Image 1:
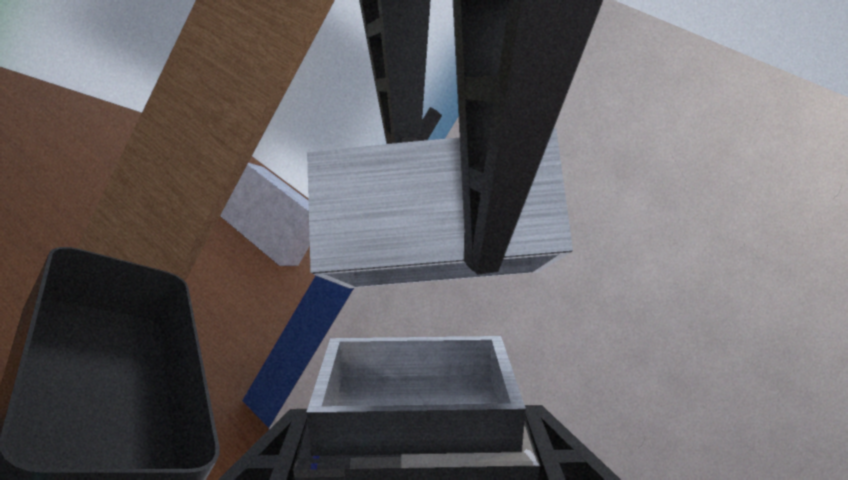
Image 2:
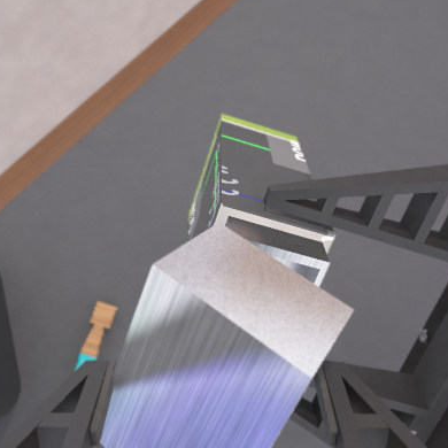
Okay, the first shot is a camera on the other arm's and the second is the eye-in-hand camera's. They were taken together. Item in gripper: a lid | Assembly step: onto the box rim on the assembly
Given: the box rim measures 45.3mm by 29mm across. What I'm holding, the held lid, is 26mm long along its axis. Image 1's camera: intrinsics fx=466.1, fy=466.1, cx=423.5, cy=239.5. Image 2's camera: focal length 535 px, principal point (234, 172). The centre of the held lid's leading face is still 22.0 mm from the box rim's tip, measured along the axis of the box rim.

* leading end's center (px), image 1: (442, 273)
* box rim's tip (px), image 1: (416, 369)
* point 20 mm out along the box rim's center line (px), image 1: (415, 292)
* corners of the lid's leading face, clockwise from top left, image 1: (310, 273), (573, 251), (539, 272), (349, 288)
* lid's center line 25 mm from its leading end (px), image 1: (433, 171)
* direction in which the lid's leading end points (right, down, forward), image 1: [0.08, 0.98, -0.19]
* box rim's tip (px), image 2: (253, 315)
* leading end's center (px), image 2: (243, 345)
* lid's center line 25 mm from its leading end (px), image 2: (186, 408)
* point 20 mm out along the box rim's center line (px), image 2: (257, 364)
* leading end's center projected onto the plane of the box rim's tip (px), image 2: (240, 292)
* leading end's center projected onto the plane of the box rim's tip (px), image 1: (441, 354)
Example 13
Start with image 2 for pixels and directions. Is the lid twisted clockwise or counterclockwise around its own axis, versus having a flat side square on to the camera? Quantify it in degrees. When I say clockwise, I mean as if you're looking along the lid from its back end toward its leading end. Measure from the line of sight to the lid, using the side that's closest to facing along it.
counterclockwise, 11.7°
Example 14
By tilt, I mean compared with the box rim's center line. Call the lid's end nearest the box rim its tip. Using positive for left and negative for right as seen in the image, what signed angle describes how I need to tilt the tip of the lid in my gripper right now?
28.9°
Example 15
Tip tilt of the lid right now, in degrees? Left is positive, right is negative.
-28.9°
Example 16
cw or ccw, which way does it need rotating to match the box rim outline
ccw
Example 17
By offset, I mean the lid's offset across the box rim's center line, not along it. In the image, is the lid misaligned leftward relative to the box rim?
Yes
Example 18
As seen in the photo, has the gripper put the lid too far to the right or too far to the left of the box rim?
It has put it too far to the left.
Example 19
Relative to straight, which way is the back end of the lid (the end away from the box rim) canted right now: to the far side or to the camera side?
Camera side
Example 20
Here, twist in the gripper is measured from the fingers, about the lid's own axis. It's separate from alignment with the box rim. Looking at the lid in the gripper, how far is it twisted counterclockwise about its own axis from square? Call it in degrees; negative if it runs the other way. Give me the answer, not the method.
-21.3
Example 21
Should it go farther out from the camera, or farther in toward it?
Farther out from the camera, 8 mm.
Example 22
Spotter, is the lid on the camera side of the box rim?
Yes
